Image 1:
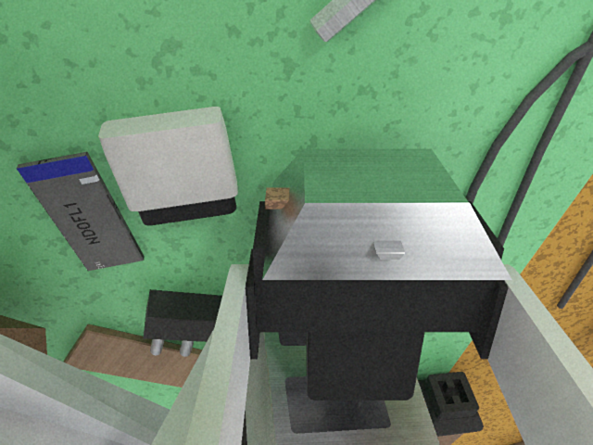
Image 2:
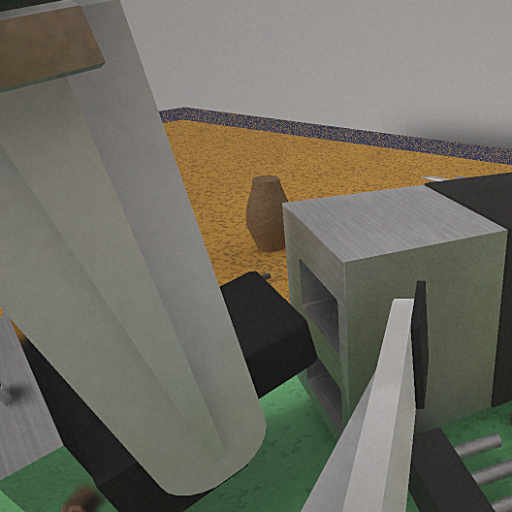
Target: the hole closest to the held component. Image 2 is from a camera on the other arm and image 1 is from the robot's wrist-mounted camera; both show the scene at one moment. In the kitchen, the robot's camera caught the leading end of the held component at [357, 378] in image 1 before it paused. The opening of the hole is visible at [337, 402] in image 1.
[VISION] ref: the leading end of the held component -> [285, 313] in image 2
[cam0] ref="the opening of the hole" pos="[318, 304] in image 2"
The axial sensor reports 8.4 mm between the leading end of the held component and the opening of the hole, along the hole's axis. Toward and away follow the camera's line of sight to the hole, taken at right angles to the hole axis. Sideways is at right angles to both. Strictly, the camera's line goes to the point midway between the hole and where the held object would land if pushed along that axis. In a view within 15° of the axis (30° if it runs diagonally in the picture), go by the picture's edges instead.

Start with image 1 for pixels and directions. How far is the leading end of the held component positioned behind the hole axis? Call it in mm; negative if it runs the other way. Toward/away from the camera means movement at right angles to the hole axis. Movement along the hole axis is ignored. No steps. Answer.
+6
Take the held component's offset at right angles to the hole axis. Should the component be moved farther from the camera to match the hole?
No
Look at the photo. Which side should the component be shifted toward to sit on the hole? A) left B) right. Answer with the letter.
A
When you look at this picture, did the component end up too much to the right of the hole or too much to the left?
right
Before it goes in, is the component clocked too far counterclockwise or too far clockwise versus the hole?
clockwise
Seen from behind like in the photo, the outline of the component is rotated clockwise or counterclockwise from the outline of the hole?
clockwise
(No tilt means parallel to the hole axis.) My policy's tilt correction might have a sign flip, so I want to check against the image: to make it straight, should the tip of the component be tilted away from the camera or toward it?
The tip should be tilted away from the camera.
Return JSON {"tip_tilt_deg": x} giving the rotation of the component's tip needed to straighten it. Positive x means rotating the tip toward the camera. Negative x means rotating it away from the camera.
{"tip_tilt_deg": -6}
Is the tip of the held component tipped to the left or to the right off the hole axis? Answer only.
right
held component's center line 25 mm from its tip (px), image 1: [362, 316]
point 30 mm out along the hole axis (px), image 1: [365, 351]
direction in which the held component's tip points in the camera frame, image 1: [0.00, 0.87, 0.50]
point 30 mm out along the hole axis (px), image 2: [210, 329]
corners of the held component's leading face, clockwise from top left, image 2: [254, 269], [306, 320], [318, 359], [268, 308]
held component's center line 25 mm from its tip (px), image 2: [205, 360]
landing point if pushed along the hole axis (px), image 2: [313, 307]
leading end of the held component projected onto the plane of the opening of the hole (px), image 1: [349, 391]
